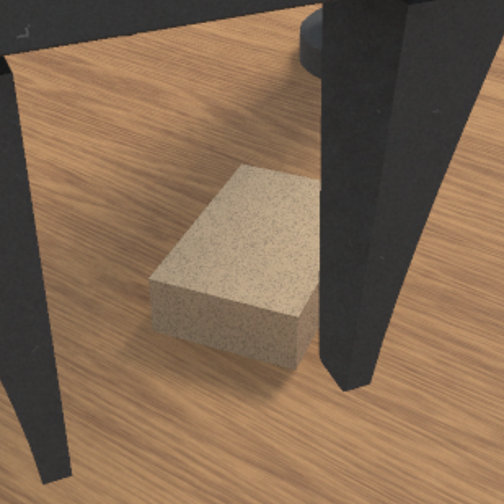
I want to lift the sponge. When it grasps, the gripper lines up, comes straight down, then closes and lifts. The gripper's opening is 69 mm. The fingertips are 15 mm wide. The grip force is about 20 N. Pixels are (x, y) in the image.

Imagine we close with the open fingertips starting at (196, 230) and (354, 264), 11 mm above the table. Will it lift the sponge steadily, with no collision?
Yes
